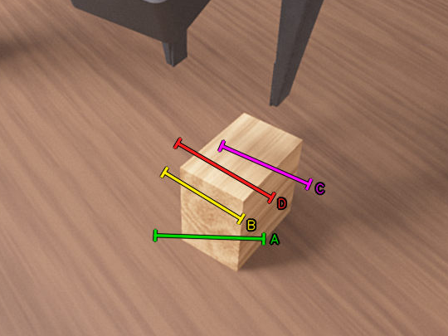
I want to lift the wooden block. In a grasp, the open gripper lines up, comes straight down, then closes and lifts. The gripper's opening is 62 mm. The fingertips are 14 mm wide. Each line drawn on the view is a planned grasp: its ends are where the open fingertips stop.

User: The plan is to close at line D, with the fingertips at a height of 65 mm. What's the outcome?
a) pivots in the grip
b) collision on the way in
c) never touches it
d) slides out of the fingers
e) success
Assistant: c
